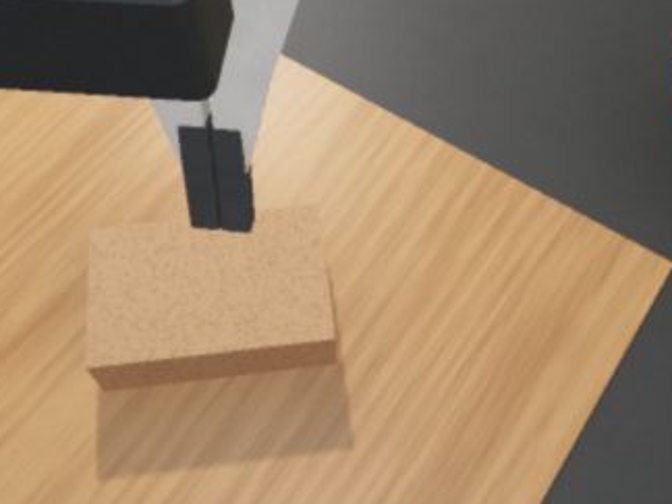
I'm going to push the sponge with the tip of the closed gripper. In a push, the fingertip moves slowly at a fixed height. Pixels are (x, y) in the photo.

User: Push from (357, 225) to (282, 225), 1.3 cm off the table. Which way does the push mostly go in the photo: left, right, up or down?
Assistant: left

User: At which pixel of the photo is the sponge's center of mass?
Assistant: (213, 296)

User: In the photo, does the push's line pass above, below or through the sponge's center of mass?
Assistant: Above it

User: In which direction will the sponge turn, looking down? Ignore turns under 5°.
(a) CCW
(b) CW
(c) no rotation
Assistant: a
